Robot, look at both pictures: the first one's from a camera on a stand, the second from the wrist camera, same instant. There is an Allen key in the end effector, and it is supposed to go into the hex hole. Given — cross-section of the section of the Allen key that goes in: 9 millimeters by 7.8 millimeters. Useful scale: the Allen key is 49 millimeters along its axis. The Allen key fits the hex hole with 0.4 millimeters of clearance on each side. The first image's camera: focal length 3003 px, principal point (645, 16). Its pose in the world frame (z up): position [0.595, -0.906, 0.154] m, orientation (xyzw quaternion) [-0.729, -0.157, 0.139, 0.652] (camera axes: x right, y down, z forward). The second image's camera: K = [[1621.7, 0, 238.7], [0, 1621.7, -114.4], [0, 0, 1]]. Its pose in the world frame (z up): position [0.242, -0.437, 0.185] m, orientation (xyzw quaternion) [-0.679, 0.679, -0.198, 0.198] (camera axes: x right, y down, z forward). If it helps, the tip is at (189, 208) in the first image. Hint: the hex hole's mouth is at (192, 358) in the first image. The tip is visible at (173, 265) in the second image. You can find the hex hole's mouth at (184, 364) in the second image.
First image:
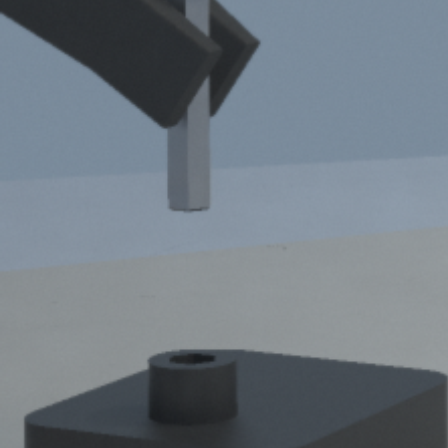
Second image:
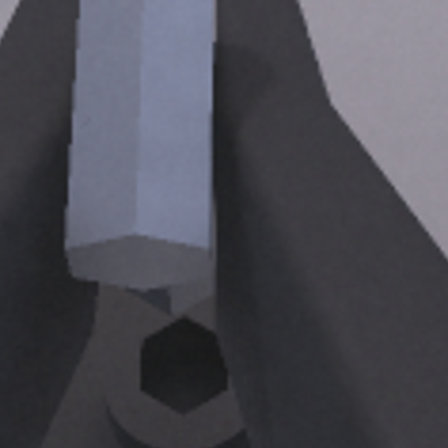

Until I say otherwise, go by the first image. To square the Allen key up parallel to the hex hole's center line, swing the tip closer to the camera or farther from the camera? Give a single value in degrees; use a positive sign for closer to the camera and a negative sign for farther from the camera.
0
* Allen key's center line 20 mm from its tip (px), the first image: (188, 103)
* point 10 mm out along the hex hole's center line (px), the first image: (191, 307)
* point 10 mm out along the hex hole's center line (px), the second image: (181, 333)
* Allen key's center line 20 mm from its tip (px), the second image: (164, 171)
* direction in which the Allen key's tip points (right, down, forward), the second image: [0.00, 0.54, 0.84]
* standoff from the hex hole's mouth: 29.1 mm
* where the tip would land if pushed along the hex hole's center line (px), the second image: (183, 366)
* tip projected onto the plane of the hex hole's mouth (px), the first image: (192, 358)
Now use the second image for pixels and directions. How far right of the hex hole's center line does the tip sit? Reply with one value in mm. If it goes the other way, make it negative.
-0.1
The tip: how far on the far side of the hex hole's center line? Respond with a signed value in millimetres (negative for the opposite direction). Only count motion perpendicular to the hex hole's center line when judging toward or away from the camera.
-0.1
